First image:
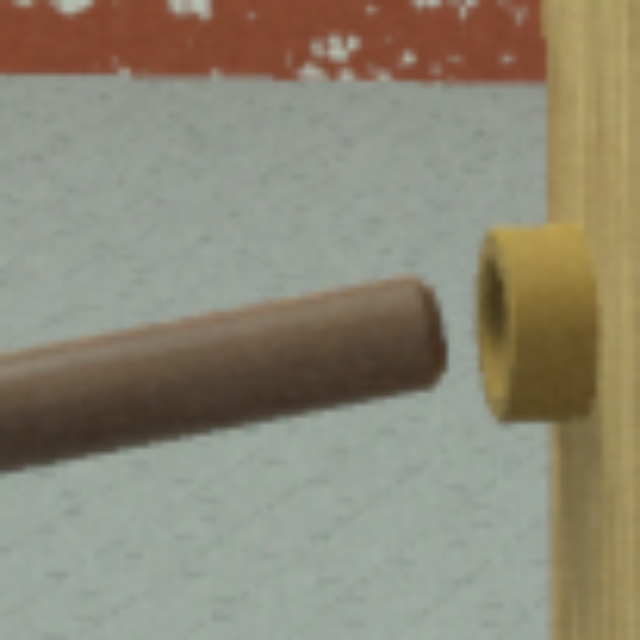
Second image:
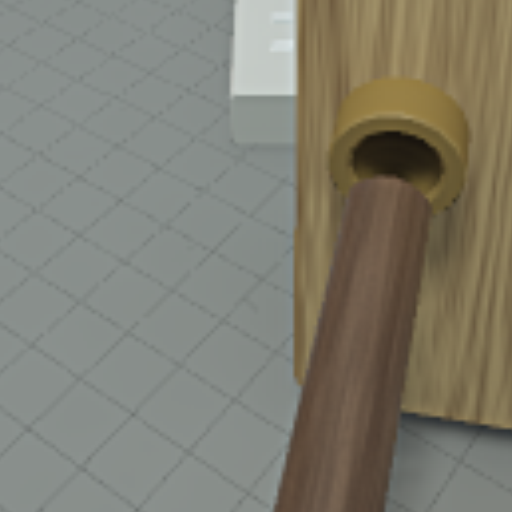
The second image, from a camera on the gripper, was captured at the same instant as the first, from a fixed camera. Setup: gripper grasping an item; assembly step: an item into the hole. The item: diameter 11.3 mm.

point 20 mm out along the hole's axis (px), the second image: (378, 280)
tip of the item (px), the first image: (439, 328)
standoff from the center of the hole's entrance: 0.0051 m
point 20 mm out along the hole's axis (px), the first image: (281, 336)

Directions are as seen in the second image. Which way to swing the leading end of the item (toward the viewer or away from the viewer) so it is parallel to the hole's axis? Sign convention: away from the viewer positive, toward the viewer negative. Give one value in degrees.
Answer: +9

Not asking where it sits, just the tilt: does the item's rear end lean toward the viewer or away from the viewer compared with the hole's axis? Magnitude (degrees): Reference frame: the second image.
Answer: 9° away
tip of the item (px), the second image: (391, 195)
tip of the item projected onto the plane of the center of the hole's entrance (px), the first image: (493, 326)

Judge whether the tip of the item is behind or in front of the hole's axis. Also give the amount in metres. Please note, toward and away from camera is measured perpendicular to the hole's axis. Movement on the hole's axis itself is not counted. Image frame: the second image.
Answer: 0.0000 m

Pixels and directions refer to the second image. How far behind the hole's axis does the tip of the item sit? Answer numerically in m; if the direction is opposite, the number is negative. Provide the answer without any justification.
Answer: 0.0000

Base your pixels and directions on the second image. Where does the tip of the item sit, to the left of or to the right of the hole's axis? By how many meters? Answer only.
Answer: 0.0001 m left

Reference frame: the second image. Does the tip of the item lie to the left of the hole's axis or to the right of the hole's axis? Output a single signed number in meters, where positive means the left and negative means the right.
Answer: +0.0001
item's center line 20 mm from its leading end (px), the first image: (228, 369)
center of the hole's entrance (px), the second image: (395, 170)
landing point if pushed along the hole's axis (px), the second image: (395, 170)
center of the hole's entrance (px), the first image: (493, 326)
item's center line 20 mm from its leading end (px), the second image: (365, 328)
